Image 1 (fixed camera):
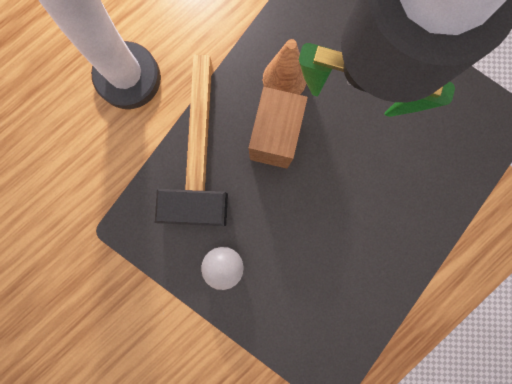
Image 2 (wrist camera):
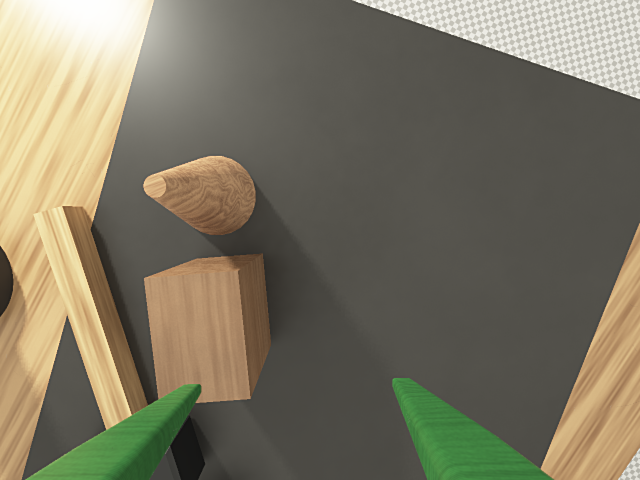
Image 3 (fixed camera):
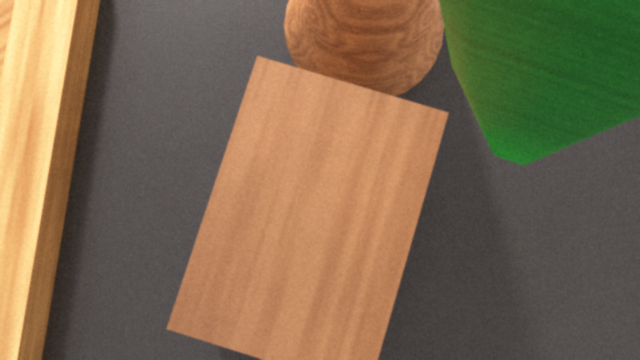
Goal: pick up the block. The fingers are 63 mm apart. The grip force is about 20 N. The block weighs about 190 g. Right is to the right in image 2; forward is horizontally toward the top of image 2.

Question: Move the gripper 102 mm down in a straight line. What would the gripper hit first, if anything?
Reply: The block
